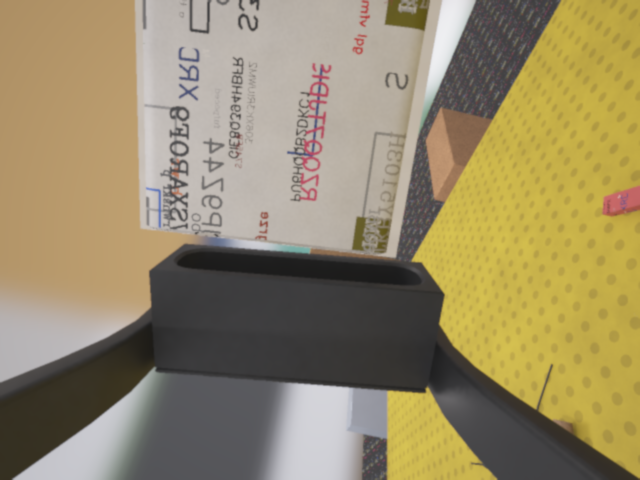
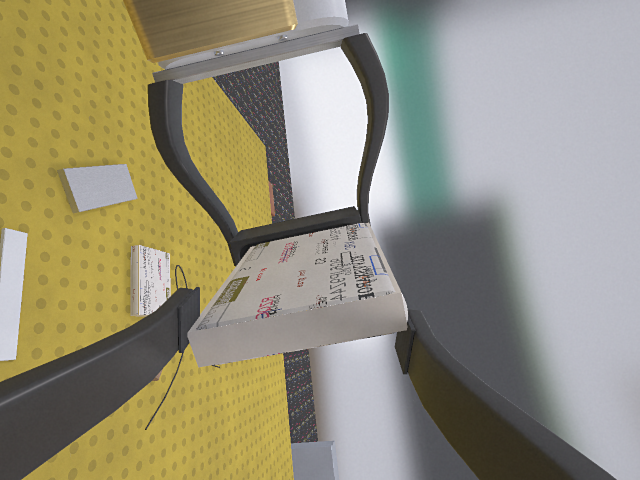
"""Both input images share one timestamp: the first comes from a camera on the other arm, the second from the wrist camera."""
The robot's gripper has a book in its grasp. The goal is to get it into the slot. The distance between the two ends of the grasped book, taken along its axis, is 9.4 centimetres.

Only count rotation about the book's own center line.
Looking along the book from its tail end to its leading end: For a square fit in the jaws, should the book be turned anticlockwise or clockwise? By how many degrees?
18° clockwise
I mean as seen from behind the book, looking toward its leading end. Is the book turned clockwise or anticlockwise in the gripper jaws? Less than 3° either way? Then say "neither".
anticlockwise
